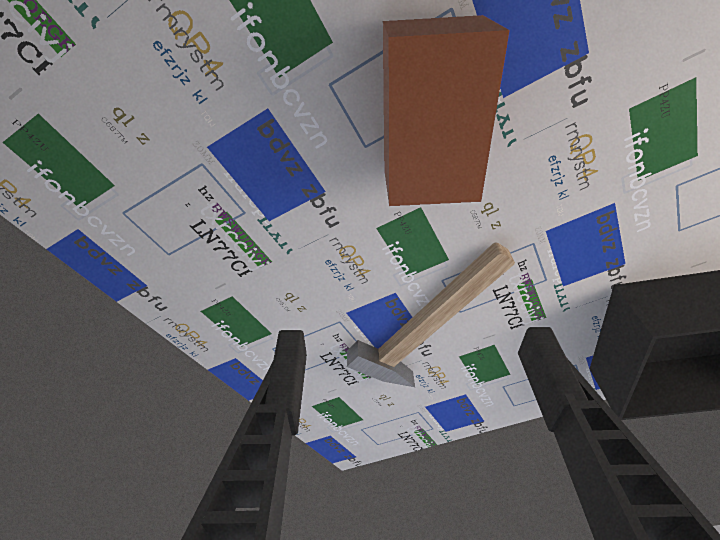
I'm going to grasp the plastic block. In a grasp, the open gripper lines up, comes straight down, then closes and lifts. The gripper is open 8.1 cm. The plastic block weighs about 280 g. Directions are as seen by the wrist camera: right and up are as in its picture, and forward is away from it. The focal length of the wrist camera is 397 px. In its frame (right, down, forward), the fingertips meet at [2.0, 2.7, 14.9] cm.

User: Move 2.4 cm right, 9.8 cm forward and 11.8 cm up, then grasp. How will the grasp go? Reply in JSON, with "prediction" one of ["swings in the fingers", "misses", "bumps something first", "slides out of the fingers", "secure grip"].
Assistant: {"prediction": "secure grip"}

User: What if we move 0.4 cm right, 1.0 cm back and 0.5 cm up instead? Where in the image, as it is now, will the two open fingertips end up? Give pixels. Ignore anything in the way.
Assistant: [313, 333] and [545, 331]

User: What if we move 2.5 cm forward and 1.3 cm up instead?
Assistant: [313, 301] and [498, 299]
